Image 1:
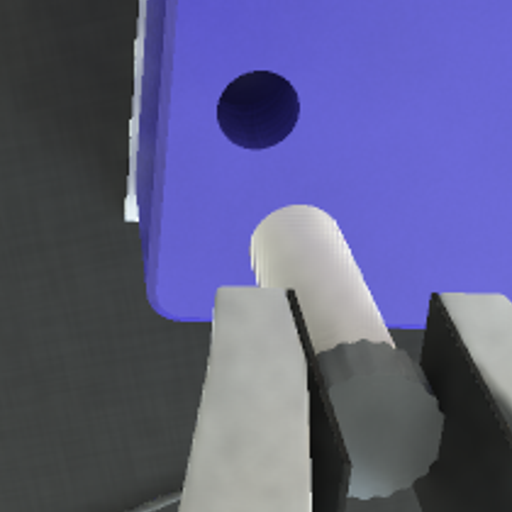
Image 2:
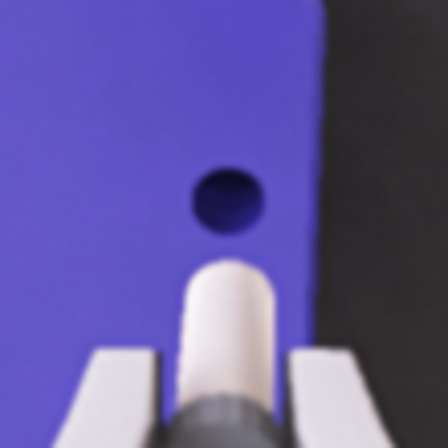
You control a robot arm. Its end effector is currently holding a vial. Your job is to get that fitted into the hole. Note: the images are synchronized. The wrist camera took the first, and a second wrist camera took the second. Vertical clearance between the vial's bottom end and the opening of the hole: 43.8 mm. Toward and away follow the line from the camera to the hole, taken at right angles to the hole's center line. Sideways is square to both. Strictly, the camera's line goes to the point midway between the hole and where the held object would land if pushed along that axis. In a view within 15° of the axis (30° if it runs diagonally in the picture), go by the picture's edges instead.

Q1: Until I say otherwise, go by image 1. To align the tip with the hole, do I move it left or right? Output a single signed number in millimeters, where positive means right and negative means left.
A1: 1.2

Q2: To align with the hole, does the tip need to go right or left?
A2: Right

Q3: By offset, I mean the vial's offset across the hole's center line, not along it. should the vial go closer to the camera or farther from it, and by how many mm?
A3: closer to the camera, 2.8 mm

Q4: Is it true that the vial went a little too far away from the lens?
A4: Yes

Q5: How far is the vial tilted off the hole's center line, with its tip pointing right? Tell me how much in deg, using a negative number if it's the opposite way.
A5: -1
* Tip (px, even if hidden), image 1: (294, 245)
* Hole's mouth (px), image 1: (258, 110)
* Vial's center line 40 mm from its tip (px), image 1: (355, 399)
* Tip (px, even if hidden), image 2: (230, 298)
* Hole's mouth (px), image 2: (228, 201)
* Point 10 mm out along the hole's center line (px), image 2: (228, 225)
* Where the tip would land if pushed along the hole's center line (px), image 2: (228, 184)
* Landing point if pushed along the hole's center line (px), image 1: (256, 129)

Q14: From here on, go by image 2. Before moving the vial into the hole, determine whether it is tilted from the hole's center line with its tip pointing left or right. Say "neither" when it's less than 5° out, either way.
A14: neither

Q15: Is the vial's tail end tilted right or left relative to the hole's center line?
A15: Left
